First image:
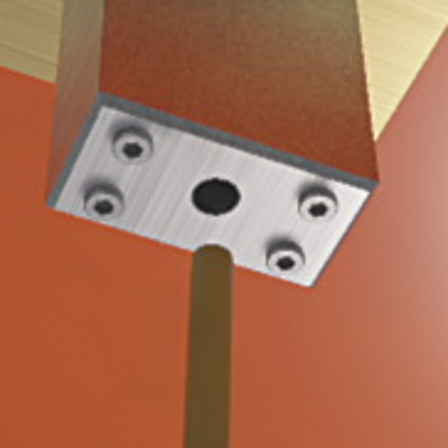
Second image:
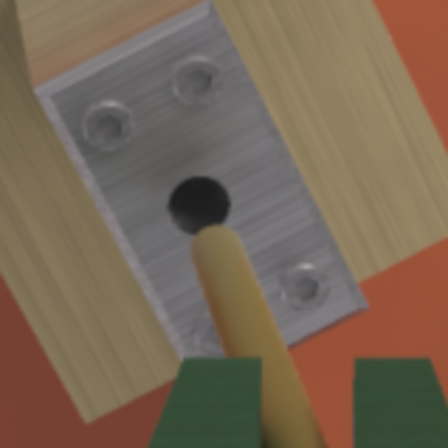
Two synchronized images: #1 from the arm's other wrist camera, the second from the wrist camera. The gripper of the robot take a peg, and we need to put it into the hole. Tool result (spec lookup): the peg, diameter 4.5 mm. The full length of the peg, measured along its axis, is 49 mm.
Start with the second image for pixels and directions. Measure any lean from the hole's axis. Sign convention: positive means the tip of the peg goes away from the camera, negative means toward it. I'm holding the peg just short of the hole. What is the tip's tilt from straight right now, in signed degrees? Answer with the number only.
-2.0
